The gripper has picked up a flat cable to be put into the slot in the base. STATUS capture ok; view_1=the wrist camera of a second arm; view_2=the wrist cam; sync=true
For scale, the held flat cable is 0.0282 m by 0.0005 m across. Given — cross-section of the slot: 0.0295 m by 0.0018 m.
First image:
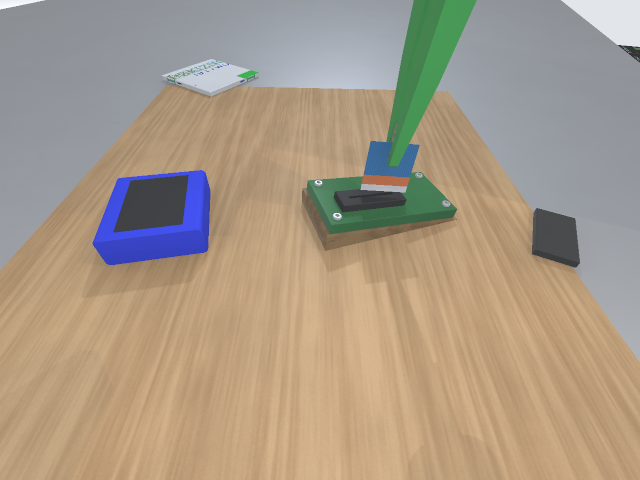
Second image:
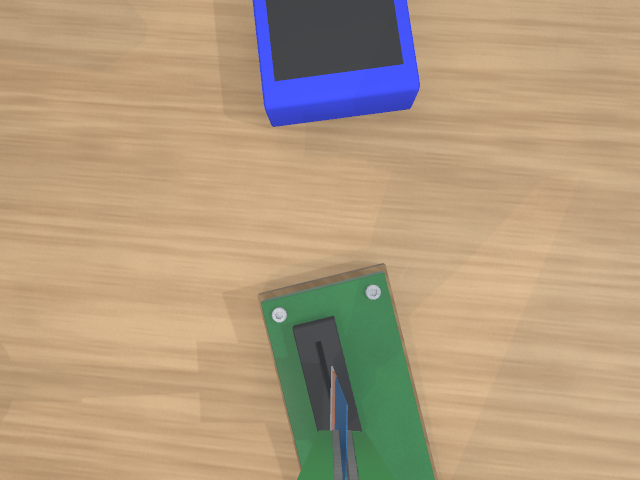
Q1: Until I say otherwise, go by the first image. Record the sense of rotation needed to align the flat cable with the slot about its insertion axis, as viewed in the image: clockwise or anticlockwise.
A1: anticlockwise

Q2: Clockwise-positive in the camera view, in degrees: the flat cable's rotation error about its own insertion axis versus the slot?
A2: 15°

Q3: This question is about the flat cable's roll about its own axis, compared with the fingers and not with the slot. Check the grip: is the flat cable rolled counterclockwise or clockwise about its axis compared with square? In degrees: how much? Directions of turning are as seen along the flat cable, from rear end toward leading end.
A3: 0°
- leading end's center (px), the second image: [331, 409]

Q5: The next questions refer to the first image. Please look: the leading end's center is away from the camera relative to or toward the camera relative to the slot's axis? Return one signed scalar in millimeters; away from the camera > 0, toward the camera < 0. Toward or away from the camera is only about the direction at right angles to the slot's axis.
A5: +3.4

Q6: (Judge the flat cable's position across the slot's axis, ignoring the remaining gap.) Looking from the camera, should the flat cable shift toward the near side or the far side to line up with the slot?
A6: Near side
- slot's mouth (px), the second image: [328, 385]

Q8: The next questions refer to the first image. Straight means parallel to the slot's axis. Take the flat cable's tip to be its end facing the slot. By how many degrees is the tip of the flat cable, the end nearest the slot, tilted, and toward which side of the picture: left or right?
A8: 3° to the right

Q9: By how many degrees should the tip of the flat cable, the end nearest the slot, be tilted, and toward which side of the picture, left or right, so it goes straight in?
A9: 3° to the left
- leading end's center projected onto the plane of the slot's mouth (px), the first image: [381, 194]
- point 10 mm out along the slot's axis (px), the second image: [328, 397]
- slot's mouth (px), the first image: [371, 195]

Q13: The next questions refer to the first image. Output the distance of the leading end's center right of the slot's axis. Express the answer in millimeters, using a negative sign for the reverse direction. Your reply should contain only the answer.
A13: +6.0

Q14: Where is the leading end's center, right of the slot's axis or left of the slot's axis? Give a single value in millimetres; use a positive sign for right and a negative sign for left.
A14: +6.0
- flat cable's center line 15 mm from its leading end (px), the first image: [388, 168]
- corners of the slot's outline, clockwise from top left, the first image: [348, 196], [391, 192], [393, 193], [349, 198]
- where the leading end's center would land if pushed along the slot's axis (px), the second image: [330, 405]
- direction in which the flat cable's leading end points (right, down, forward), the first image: [-0.11, 0.79, 0.60]
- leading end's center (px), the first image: [383, 190]

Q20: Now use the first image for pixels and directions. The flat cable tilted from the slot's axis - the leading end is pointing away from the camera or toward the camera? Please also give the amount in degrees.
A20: toward, 5°

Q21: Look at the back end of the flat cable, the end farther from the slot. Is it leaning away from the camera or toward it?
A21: Away
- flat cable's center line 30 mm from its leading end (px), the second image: [346, 461]

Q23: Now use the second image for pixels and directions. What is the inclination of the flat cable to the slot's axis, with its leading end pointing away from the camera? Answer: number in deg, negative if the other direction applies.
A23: 0
